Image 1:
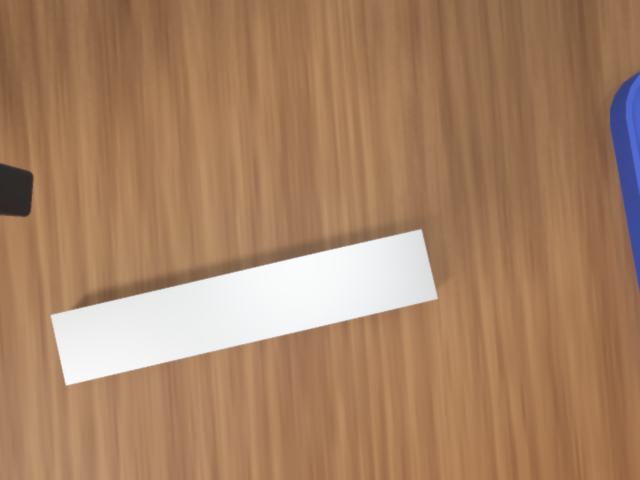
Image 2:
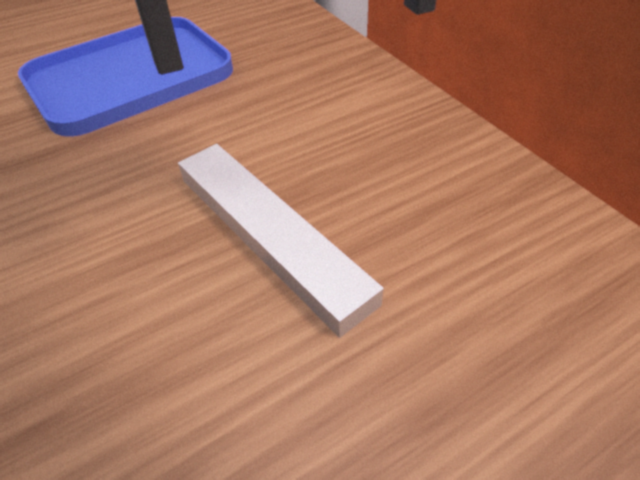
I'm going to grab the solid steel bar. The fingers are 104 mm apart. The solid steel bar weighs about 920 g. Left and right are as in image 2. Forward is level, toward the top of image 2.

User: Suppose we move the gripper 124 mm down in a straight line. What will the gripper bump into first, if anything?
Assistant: Nothing
